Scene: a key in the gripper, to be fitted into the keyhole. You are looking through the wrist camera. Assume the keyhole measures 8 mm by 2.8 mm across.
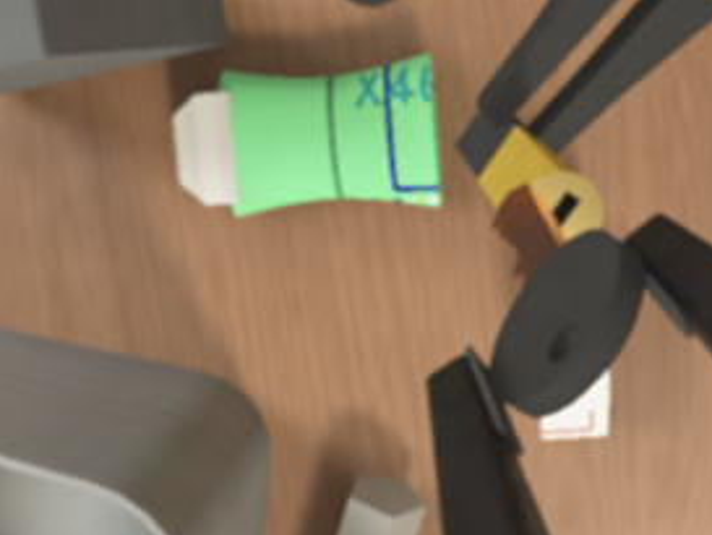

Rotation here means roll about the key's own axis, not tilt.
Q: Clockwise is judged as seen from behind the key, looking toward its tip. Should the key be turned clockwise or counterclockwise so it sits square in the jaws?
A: Clockwise

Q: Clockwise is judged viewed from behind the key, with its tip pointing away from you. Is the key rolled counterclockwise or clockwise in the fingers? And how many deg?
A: Counterclockwise, 19°

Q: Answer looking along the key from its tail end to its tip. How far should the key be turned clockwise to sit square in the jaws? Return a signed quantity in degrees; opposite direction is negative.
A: 19

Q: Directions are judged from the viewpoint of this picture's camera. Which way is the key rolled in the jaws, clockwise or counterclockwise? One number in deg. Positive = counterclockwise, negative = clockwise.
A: 19
